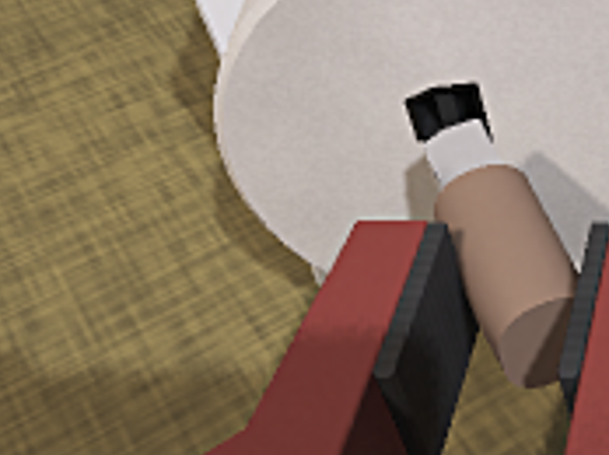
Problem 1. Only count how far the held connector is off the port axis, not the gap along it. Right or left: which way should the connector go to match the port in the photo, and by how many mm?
Left, 1.4 mm
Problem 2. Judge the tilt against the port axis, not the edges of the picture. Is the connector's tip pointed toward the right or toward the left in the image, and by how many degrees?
Toward the left, 19°
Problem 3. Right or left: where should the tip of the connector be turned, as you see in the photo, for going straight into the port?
right
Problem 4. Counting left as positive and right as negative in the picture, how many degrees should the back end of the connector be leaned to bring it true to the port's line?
19°
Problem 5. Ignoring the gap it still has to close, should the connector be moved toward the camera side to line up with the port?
No
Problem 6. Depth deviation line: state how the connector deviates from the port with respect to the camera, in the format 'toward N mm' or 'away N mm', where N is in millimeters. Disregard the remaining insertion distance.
toward 1.5 mm
